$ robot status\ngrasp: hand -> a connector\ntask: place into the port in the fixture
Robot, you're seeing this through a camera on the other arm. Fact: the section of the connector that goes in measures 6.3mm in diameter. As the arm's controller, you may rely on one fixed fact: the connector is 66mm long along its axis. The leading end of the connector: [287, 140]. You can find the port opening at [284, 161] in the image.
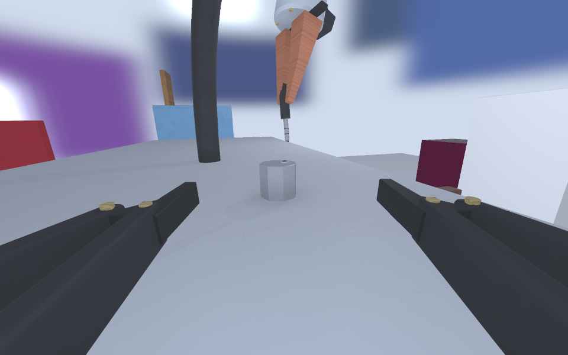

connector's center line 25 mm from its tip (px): [285, 122]
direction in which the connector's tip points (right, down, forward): [0.08, 0.98, 0.16]
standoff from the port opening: 28.2 mm
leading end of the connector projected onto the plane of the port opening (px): [287, 160]
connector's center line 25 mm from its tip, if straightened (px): [287, 122]

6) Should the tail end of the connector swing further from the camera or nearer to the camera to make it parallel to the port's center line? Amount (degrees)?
Hard to tell from this view: probably between 24.0 degrees nearer and 5.0 degrees further. I'd look again from closer, or from another side.

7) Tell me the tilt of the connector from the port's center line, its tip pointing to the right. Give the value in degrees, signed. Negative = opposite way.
3.5

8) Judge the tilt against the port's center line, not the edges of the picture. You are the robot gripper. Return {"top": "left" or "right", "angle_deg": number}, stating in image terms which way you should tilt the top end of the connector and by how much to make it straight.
{"top": "right", "angle_deg": 3.5}
